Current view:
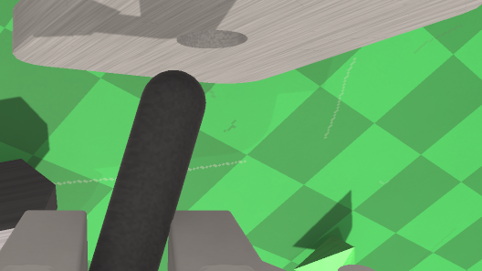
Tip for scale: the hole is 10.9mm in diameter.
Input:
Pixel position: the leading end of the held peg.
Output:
(182, 72)

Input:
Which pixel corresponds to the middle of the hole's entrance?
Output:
(211, 39)

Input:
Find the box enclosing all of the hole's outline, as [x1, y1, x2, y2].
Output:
[176, 30, 247, 48]

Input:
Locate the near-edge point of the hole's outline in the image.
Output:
(212, 30)

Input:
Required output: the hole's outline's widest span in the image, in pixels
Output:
71

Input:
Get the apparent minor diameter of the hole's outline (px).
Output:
18

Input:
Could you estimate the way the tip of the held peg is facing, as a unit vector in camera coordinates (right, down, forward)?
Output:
[0.29, -0.96, 0.08]

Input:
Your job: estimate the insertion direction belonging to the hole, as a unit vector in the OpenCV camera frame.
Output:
[0.01, -1.00, 0.05]

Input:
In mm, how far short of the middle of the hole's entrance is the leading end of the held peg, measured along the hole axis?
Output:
6 mm

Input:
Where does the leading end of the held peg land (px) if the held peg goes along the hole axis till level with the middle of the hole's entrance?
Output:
(182, 32)

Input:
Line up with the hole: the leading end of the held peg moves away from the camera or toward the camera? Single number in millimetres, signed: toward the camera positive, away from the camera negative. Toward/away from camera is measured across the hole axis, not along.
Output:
-4

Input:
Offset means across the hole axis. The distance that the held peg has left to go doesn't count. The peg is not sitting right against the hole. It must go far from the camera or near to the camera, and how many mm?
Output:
Far from the camera, by 4 mm.

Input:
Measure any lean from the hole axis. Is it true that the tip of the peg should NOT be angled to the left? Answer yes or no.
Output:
no

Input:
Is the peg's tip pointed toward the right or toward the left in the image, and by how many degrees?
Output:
Toward the right, 16.0°

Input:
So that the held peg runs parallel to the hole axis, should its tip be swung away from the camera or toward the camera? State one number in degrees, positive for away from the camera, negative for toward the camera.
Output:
-3.6

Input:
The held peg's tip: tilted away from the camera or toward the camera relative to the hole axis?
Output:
away

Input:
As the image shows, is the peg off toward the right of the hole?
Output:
No
